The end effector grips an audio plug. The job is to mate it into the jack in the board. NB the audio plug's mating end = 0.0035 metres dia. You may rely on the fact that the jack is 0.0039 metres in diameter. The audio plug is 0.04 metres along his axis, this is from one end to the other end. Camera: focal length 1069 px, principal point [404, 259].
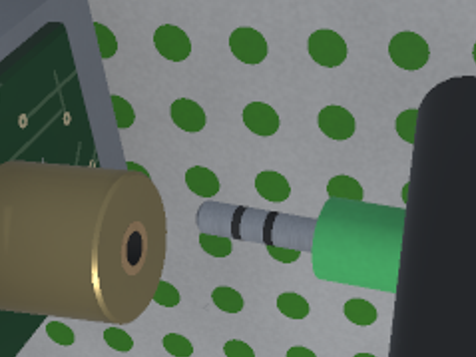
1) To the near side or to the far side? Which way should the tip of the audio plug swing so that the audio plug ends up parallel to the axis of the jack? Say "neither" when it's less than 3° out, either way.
neither
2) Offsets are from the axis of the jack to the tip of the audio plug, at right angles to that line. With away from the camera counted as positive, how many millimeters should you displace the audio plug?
4 mm
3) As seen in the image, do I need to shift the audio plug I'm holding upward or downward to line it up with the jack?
downward
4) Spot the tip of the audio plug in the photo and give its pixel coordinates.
[201, 215]
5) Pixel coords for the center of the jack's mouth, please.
[134, 248]
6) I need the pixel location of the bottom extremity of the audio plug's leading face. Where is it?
[199, 227]
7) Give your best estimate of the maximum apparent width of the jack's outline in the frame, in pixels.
35
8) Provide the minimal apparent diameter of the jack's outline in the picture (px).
16
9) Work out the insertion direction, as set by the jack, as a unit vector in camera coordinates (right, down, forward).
[-0.97, -0.10, 0.22]
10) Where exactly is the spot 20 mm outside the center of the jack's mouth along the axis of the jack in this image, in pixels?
[307, 266]
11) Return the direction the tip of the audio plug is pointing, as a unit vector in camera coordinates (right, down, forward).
[-0.95, -0.17, 0.25]
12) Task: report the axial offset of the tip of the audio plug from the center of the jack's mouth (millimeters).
9
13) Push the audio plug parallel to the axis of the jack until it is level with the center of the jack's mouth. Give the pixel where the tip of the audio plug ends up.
[120, 208]
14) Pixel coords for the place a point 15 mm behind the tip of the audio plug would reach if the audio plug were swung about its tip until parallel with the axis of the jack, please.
[339, 229]
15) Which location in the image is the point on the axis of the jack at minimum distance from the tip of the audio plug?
[212, 256]
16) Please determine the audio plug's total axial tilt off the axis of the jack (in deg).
4.5
